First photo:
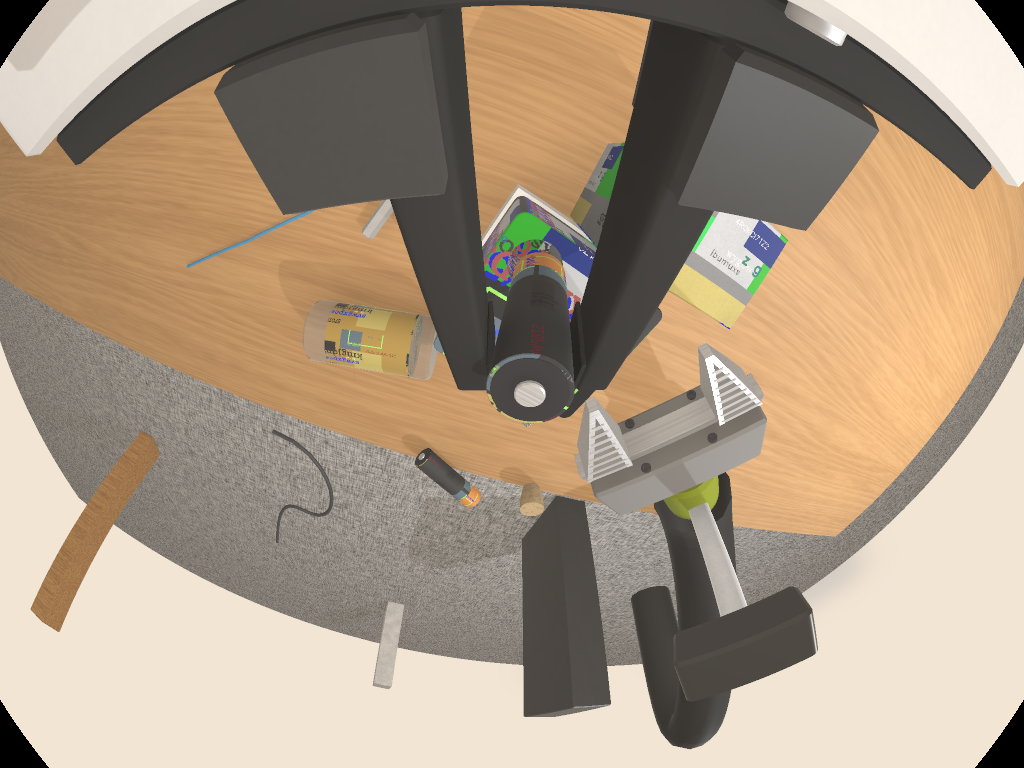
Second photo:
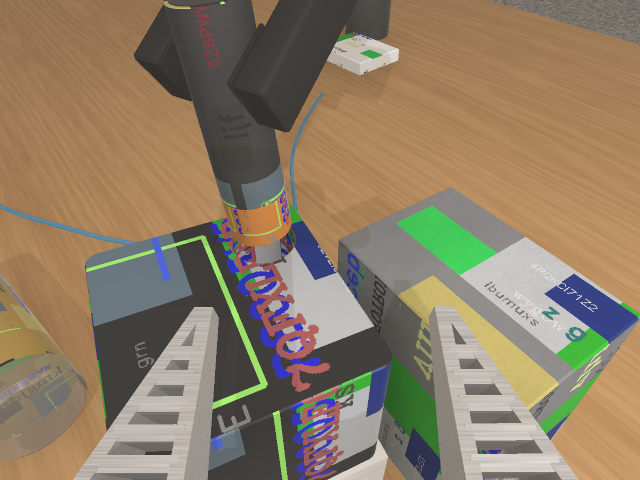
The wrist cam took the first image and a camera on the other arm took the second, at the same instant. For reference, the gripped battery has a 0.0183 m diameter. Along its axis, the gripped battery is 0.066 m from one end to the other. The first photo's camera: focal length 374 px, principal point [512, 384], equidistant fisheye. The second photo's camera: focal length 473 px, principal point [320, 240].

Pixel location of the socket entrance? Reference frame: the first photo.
[535, 266]
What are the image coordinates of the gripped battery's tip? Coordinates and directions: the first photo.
[539, 276]
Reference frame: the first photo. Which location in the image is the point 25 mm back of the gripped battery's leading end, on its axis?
[537, 306]
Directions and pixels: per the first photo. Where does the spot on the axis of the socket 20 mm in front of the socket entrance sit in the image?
[538, 284]
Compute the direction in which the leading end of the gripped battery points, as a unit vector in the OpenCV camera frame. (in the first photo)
[0.09, -0.61, 0.79]
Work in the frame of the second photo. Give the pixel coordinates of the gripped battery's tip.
[261, 226]
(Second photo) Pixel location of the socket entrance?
[263, 240]
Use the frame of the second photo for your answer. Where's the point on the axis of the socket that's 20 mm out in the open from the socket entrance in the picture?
[257, 189]
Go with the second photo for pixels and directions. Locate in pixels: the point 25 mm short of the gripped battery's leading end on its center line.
[244, 155]
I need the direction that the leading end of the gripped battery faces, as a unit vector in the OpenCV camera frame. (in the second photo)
[0.10, 0.74, 0.67]
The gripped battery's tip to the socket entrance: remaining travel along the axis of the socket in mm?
7.3 mm
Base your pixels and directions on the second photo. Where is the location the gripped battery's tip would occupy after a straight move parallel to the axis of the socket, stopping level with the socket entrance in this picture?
[263, 244]
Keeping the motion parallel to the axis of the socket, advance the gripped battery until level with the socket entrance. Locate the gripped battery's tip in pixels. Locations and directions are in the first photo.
[538, 270]
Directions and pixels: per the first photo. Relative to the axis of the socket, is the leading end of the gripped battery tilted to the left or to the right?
right
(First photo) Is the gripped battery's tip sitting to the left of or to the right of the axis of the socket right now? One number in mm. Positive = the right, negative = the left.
+0.8
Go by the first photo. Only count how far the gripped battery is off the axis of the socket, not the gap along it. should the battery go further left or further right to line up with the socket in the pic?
further left
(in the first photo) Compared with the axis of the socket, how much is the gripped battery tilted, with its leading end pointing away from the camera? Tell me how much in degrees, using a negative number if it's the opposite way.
-1
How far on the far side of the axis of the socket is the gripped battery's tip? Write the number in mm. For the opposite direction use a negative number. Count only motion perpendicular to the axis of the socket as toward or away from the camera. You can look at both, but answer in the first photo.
+1.8
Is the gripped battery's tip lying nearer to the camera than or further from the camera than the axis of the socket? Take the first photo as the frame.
further
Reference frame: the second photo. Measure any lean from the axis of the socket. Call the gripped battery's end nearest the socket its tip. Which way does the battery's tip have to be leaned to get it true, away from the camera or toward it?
Away
